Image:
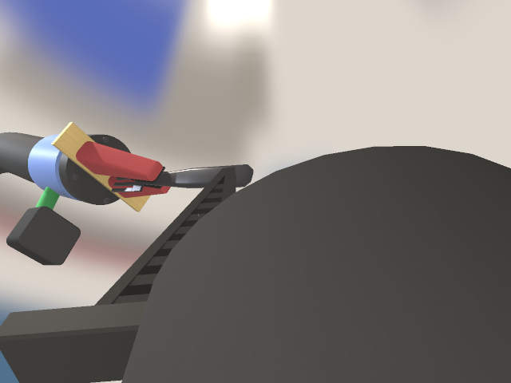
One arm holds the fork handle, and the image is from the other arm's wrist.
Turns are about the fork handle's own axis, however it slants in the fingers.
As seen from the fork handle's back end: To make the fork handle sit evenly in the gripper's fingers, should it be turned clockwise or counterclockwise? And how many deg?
Counterclockwise, 12 degrees
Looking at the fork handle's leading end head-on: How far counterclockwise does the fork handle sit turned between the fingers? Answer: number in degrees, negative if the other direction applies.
12
